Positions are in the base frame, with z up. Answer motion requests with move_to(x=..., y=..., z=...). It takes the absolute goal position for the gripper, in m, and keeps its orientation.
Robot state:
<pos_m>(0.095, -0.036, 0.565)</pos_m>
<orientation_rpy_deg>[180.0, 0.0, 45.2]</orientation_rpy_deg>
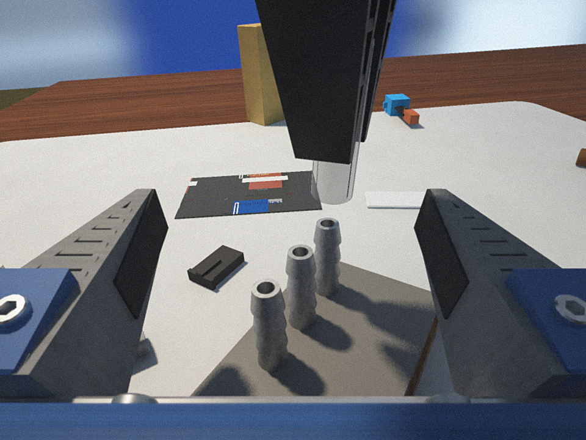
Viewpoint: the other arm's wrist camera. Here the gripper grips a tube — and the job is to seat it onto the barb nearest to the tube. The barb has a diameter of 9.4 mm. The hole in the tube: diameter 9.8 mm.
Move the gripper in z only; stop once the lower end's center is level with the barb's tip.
move_to(x=0.095, y=-0.036, z=0.554)

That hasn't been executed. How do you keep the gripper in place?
move_to(x=0.095, y=-0.036, z=0.565)

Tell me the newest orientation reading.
[180.0, 0.0, 45.2]
